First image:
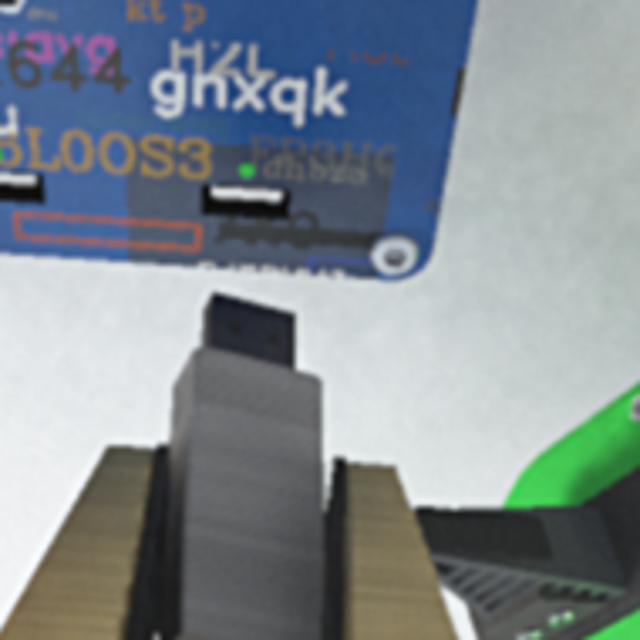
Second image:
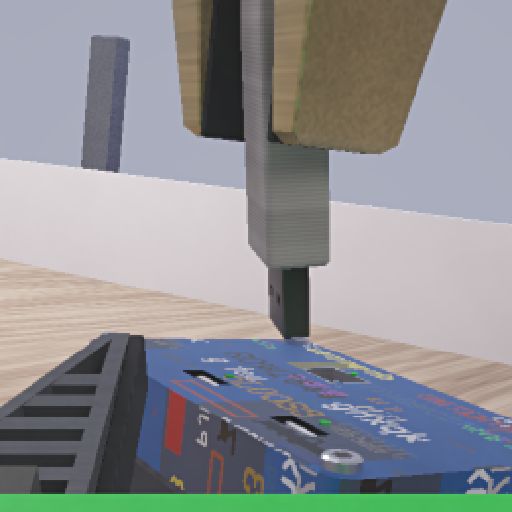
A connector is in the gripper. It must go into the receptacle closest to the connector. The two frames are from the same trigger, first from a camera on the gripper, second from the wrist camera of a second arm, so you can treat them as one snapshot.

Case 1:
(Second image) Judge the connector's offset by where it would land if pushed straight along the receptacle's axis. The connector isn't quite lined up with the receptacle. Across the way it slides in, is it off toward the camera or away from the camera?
toward
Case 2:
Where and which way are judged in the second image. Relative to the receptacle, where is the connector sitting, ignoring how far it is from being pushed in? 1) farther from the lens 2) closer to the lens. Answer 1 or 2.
2
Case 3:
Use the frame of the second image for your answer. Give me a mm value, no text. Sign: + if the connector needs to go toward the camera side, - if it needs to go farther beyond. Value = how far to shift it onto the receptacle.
-4.4
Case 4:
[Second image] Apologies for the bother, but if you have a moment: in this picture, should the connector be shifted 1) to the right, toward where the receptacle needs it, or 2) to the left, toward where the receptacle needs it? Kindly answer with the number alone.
1
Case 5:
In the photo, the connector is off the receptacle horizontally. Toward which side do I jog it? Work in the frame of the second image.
The right side
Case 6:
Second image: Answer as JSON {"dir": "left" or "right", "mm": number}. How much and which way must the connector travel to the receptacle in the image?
{"dir": "right", "mm": 3.4}
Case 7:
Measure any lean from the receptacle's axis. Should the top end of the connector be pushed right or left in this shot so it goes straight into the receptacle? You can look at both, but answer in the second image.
Right.
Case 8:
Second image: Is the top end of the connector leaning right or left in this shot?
Left.
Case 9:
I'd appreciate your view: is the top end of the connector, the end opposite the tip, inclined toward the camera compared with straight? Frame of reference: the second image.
Yes
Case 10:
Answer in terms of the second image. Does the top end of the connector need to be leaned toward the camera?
No
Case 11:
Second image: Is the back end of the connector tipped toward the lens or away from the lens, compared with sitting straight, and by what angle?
Toward the lens, 8°
